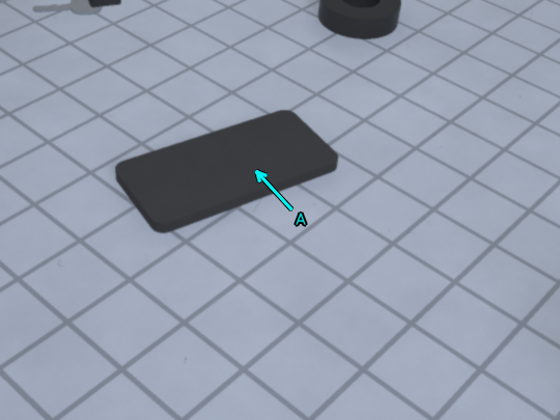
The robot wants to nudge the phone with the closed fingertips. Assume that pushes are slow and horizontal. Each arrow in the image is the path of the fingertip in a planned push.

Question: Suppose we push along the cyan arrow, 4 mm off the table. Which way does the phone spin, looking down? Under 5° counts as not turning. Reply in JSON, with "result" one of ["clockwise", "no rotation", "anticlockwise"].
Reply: {"result": "anticlockwise"}
